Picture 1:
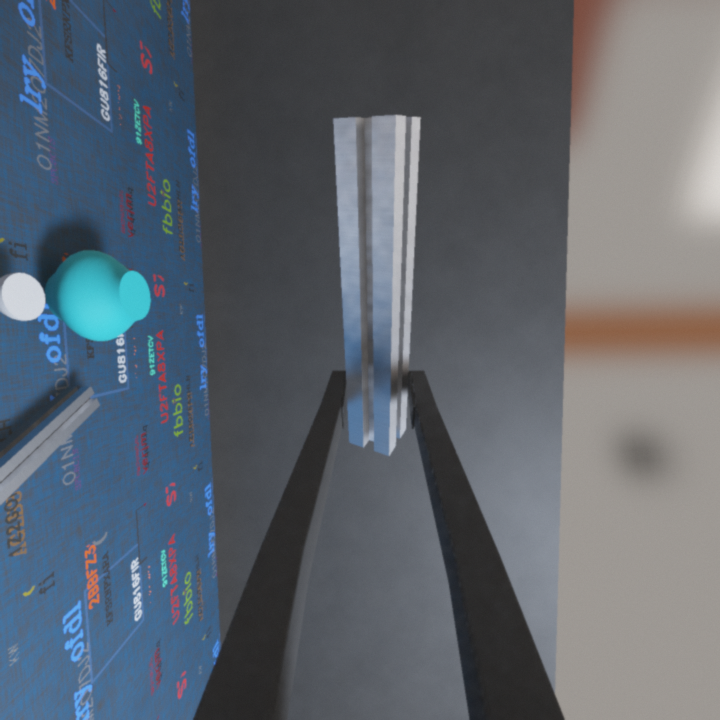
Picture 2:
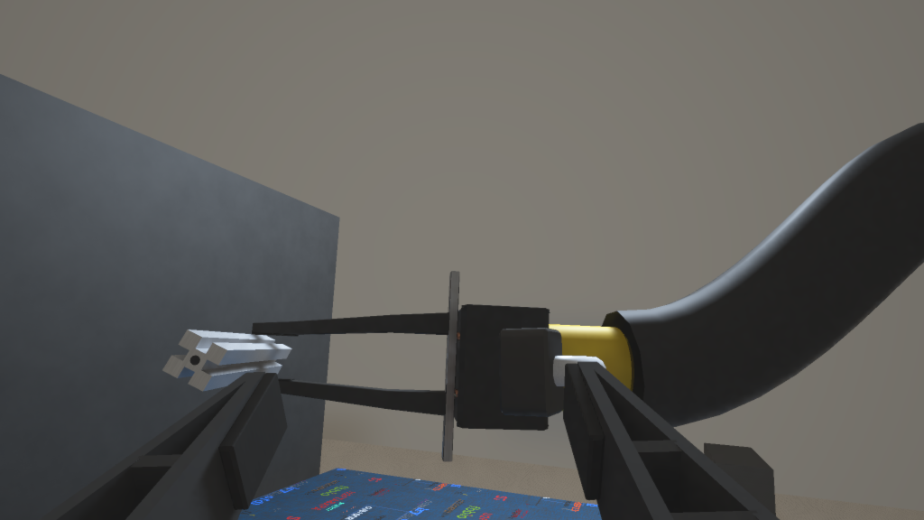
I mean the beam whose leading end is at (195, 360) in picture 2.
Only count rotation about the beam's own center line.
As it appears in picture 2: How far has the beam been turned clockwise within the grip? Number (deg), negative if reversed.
+25

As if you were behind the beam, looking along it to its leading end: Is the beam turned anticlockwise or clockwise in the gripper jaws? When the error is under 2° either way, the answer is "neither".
anticlockwise

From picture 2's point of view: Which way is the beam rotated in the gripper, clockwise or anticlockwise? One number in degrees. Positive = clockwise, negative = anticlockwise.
+25

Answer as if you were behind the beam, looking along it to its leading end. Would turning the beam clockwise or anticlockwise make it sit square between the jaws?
clockwise
